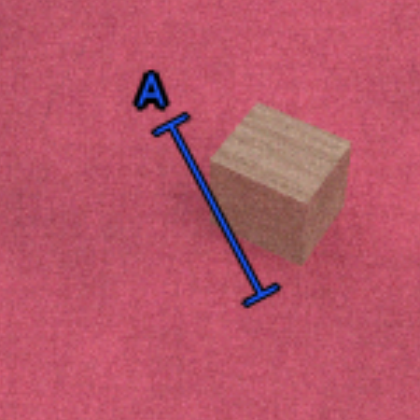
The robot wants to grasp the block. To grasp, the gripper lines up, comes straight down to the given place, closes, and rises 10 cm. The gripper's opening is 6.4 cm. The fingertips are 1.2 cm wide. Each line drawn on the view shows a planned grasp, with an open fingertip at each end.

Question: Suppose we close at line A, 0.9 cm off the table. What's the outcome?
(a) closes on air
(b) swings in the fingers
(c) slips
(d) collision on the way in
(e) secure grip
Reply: c
